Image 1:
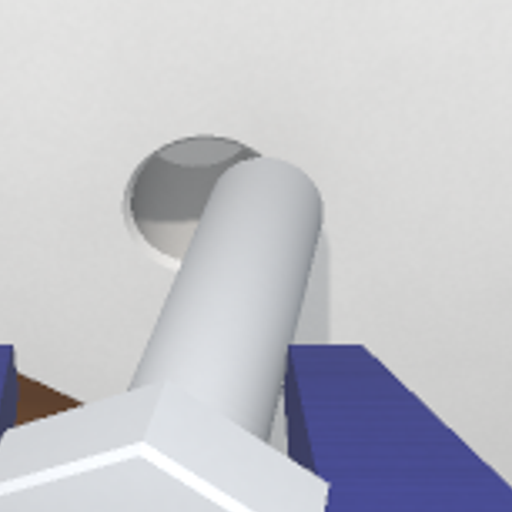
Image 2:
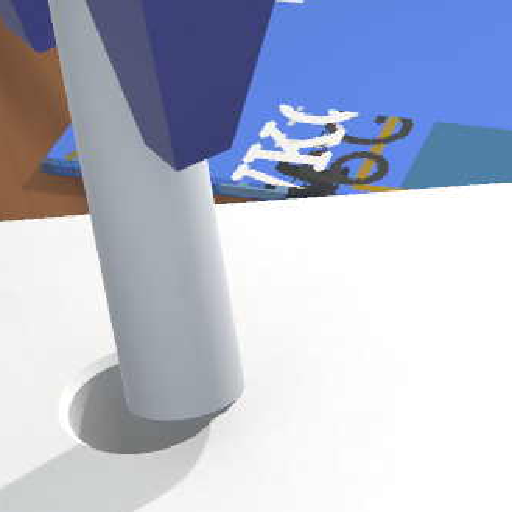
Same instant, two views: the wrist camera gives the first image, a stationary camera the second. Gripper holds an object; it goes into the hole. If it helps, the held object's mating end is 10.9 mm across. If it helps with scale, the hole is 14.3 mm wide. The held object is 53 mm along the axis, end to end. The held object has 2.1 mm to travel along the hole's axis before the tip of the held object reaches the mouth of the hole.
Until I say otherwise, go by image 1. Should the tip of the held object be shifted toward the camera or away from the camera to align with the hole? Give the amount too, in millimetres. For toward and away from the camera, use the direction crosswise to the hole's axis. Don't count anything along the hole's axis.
Away, 0.9 mm
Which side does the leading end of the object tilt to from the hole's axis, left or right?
Right
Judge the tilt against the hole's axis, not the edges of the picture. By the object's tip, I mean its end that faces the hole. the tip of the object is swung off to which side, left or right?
right
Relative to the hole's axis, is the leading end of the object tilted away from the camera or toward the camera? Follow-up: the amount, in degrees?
Away, 7°
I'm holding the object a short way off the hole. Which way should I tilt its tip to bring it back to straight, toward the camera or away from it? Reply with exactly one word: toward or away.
toward
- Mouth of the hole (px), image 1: (203, 208)
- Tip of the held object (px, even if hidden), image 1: (267, 205)
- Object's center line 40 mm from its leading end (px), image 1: (180, 467)
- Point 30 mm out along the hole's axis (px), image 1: (216, 418)
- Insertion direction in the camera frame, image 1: [0.00, -0.69, 0.73]
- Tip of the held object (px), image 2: (188, 405)
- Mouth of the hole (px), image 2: (143, 398)
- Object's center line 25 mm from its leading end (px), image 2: (141, 150)
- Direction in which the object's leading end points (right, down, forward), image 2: [0.10, 0.91, 0.40]
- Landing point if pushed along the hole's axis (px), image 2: (191, 422)
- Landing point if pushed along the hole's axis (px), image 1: (266, 193)
